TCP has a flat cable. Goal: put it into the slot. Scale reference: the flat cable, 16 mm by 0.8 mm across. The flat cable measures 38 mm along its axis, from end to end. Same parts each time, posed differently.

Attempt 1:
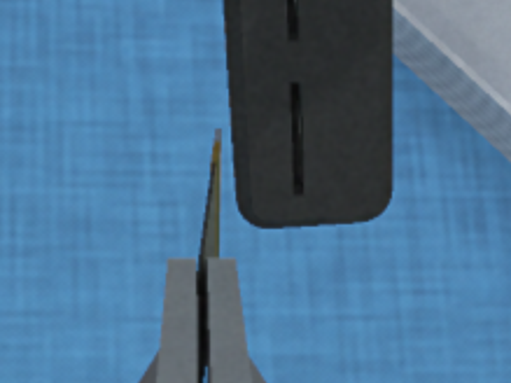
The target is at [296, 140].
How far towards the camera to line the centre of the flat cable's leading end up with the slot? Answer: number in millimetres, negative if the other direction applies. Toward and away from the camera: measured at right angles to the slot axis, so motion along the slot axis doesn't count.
-2
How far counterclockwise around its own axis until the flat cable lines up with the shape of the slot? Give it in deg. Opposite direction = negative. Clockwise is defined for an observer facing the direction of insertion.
4.1
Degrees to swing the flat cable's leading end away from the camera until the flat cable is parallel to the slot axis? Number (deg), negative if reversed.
3.0
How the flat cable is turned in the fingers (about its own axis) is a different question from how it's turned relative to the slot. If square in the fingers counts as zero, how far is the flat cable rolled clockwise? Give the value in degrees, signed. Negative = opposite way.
-0.1
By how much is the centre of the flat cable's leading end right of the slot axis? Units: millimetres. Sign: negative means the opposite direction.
-11

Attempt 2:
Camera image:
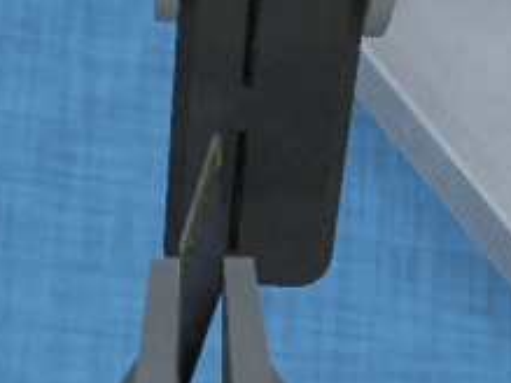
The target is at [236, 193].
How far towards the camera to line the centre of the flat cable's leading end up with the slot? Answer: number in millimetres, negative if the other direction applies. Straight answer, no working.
-1
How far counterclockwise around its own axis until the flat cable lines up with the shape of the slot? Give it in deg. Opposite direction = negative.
11.9
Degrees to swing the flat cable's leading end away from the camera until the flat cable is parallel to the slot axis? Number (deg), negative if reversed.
2.1
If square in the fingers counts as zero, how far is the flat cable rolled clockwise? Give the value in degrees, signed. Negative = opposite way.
16.0
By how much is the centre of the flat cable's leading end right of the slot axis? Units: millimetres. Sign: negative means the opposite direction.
-5

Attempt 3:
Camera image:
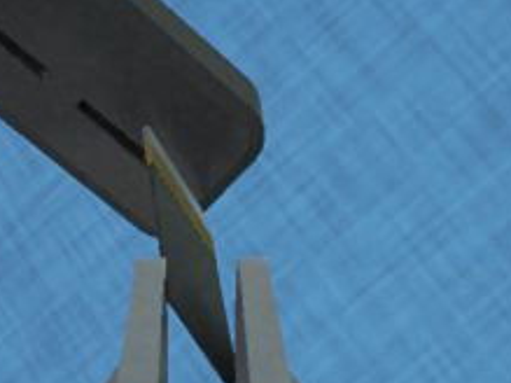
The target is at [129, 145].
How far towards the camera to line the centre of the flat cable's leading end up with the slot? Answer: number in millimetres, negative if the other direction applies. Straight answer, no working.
1
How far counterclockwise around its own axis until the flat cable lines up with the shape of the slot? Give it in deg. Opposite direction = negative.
19.4
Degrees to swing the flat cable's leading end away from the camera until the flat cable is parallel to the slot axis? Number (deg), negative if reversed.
6.6
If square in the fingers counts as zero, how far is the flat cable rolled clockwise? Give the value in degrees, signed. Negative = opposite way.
-28.3
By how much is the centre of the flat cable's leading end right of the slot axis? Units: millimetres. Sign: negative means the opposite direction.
6

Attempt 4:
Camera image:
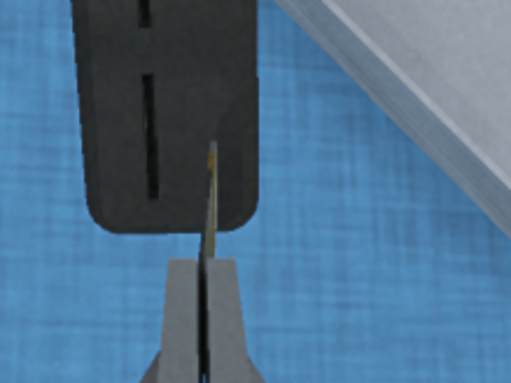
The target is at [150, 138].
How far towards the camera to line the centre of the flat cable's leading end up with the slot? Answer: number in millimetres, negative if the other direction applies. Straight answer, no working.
7
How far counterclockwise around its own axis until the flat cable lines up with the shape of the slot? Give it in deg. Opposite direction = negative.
1.6
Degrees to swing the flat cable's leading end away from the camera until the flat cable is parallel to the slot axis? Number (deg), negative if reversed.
-0.1
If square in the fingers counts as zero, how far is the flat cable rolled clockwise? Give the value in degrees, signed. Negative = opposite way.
0.0
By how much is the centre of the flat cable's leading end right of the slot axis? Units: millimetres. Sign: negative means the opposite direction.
8

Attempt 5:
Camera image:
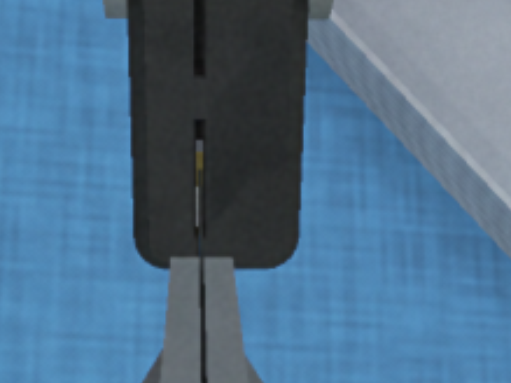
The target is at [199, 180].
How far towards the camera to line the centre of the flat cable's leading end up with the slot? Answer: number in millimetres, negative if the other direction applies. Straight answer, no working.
0
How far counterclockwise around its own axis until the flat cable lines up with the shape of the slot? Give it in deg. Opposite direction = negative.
0.0
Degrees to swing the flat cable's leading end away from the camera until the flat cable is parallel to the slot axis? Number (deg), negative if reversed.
0.0
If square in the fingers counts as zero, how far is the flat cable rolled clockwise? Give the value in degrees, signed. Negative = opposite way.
0.0
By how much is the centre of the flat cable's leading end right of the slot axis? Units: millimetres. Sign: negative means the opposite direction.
0

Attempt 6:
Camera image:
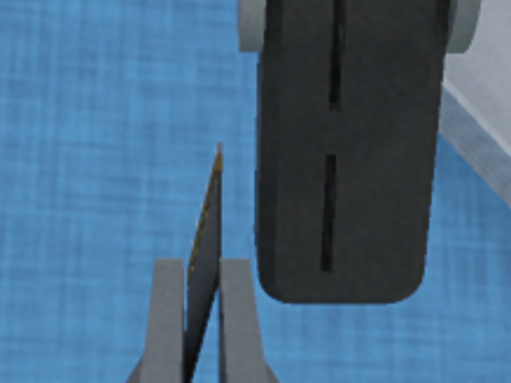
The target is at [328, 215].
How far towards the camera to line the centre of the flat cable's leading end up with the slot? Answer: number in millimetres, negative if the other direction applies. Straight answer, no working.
-5
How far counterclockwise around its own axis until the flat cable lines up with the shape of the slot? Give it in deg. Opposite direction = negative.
13.2
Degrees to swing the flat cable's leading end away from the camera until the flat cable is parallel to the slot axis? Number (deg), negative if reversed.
-0.1
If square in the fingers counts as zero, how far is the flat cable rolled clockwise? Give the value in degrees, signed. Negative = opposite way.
13.2
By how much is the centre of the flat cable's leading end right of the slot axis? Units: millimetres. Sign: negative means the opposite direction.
-16

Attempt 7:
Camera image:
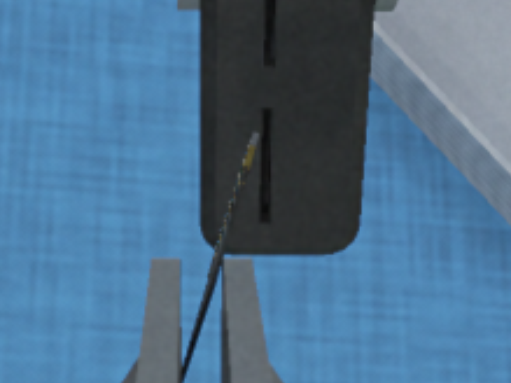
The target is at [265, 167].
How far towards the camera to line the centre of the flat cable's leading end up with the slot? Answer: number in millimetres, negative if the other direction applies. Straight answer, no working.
-3
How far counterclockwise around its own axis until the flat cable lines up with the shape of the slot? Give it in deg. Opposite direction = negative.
15.8
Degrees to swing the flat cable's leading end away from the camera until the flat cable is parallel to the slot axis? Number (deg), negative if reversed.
2.4
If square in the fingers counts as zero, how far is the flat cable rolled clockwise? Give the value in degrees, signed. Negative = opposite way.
15.6
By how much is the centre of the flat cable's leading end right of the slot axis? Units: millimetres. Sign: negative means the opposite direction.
-4

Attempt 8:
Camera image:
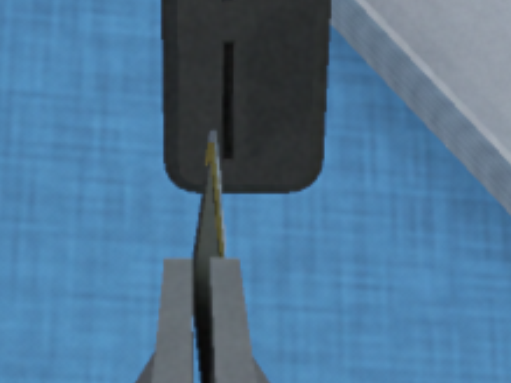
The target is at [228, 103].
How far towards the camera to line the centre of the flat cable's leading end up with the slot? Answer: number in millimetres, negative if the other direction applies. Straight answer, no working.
6
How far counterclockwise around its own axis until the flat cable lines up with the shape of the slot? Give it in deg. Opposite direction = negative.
-5.0
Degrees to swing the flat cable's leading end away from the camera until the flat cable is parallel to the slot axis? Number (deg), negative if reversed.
2.9
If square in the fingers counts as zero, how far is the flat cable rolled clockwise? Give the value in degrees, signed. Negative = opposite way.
-5.1
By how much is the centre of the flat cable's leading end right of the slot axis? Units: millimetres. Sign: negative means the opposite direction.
-2
